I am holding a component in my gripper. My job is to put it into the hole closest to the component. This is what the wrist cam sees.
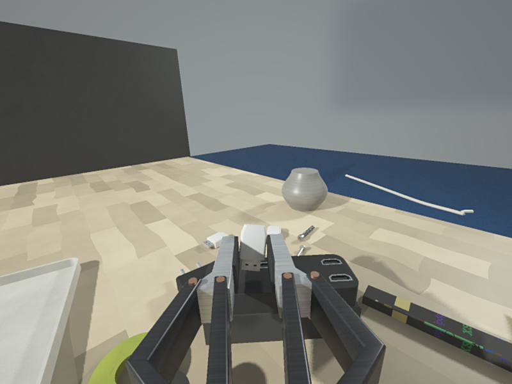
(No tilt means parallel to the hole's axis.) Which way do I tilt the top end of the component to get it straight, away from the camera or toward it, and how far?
Toward the camera, 20 degrees
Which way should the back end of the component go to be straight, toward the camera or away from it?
Toward the camera, by 20°.
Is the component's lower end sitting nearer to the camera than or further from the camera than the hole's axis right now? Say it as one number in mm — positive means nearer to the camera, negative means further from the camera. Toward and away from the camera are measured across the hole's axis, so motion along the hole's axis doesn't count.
17.0
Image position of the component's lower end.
(250, 269)
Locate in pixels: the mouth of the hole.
(262, 265)
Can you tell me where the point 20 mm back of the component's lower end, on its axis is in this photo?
(253, 243)
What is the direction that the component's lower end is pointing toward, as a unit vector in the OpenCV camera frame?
[-0.10, 0.99, -0.02]
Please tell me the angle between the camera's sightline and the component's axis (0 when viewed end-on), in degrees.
71
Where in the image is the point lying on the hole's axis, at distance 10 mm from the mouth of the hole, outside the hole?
(262, 255)
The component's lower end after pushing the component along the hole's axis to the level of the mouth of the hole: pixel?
(250, 279)
